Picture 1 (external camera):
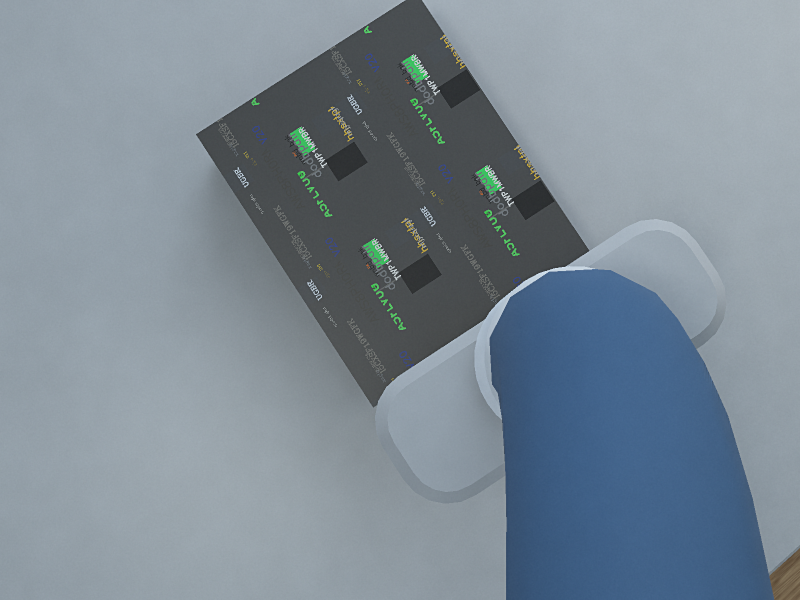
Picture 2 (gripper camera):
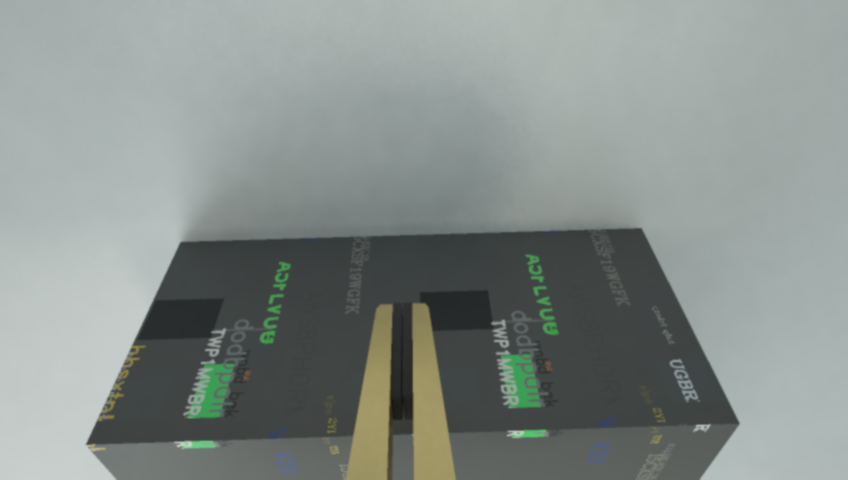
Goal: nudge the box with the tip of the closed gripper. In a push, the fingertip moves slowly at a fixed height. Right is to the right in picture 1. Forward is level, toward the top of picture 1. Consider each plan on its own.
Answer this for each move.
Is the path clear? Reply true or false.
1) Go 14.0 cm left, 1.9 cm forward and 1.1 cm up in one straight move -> false
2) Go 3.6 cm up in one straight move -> true
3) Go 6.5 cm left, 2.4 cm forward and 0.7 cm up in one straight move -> false
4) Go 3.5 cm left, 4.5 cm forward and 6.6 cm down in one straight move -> false
